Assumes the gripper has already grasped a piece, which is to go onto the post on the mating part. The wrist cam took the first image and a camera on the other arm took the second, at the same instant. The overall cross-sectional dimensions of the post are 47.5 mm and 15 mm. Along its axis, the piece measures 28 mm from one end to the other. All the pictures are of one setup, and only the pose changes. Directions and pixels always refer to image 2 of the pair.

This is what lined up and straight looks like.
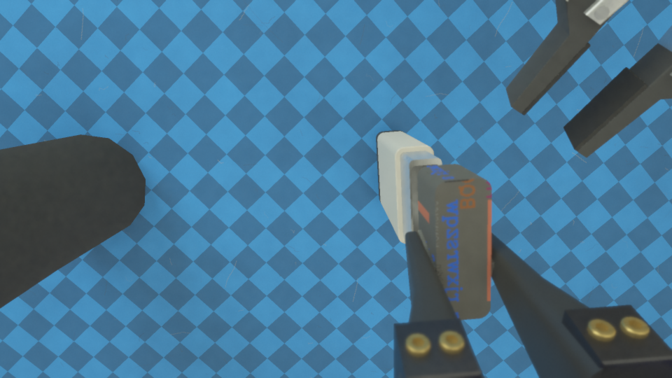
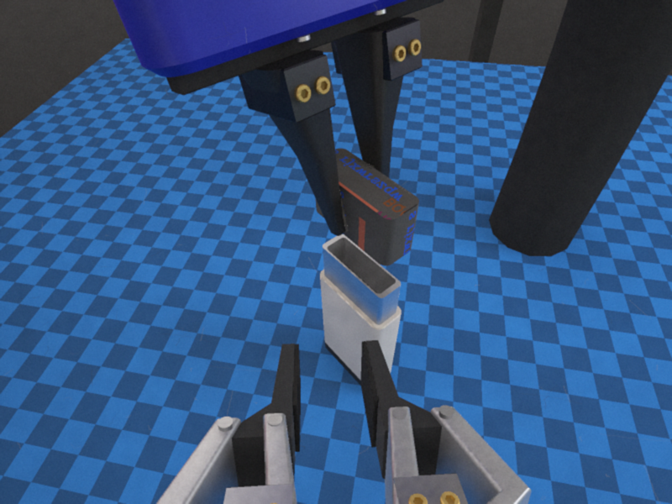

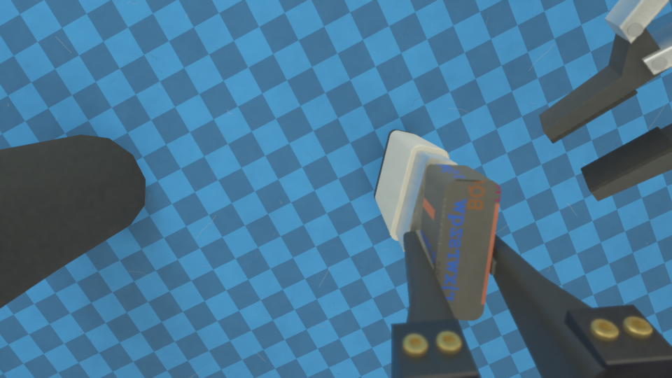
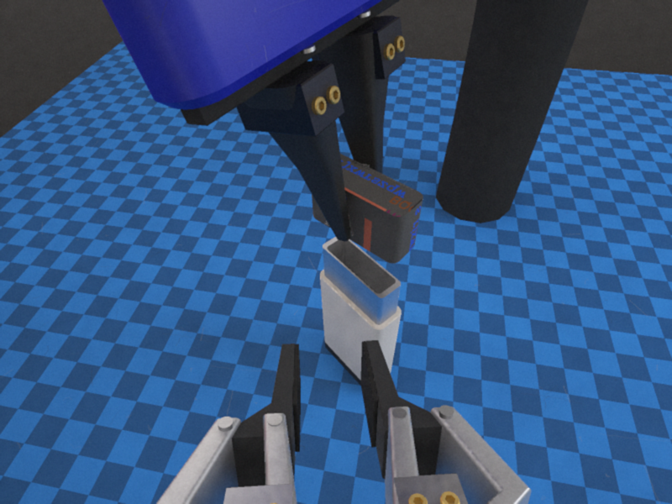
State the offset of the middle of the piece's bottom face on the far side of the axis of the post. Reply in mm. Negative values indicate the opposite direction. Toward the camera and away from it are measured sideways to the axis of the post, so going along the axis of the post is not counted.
0
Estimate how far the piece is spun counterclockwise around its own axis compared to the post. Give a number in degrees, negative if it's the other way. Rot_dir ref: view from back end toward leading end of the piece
+9
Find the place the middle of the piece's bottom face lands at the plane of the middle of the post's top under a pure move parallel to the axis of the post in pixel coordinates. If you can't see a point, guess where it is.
(360, 263)
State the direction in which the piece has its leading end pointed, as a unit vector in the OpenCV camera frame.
[0.01, 0.67, 0.74]
